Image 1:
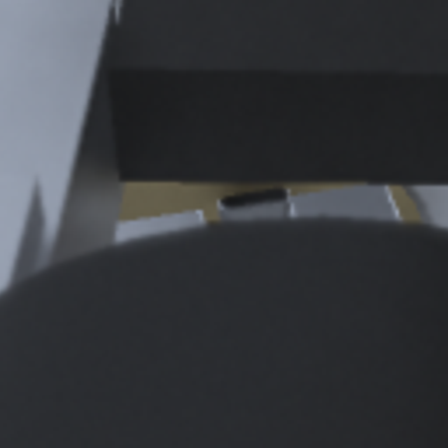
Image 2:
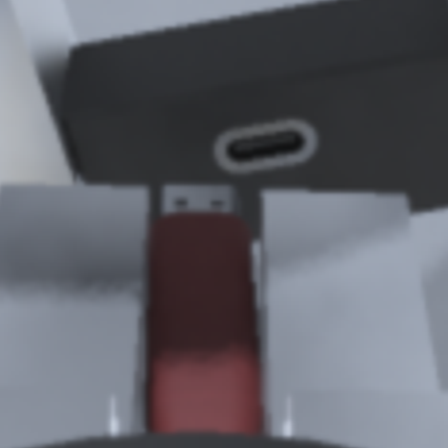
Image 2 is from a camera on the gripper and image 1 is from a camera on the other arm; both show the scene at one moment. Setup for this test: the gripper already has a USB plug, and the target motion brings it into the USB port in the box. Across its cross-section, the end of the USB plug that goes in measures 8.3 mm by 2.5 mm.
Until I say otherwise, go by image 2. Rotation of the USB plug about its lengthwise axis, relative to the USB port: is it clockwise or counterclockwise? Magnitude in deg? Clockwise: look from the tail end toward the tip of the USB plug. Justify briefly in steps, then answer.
Across its tip, its midline runs from x=159, y=193 to x=237, y=193
Matched to the USB port, that would run from x=160, y=200 to x=236, y=186
So it's rolled about 14° clockwise
Answer: Clockwise, 14°

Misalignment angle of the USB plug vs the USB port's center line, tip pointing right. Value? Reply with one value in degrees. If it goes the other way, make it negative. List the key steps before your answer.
Tip at x=198, y=193
30 mm back along its center line: x=204, y=395
If it were straight, that would be at x=193, y=385
The difference has a component of 10.4 px right
At about 11.25 px/mm, that's 10.4 / 11.25 = 0.9 mm
Its tail end leans asin(0.9 / 30) = 2° that way, so its tip points left
Answer: -2

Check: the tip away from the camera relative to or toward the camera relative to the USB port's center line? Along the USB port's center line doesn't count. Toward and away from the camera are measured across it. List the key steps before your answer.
Image 2: tip at x=198, y=193, USB port at x=265, y=146
Image 1: tip at x=253, y=197, USB port at x=316, y=143
Let g be the gap along the axis, d the offset away from image 2's camera, and s the offset to the right in image 2
s ≈ -7.2 mm
In image 2 it looks 4.6 mm out along the axis: 0.54 g + 0.84 d + 0.04 s = 4.6
In image 1 it looks 6.4 mm out along the axis: 0.77 g - 0.63 d - 0.13 s = 6.4
Solving: g = 7.8 mm, d = 0.8 mm
Answer: Away

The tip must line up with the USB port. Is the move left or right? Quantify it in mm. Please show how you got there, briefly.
Tip at x=198, y=193, USB port at x=265, y=146
Gap along the axis ≈ 7.8 mm
Pushed straight in, it lands at x=199, y=152
Its miss has a component of 66.0 px left
Scale that way ≈ 9.17 px/mm
Offset = 66.0 / 9.17 = 7.2 mm
Answer: Right, 7.2 mm

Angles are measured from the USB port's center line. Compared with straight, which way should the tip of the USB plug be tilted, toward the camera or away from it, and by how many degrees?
Away from the camera, 2°

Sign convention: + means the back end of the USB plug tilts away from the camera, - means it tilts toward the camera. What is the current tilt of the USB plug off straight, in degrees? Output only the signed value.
+2
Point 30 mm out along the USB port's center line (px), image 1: x=315, y=323
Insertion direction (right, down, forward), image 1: [0.05, -0.78, -0.63]
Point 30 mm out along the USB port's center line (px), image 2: x=272, y=321
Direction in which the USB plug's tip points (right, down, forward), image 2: [-0.10, -0.67, 0.73]
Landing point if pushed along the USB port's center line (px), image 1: x=252, y=146
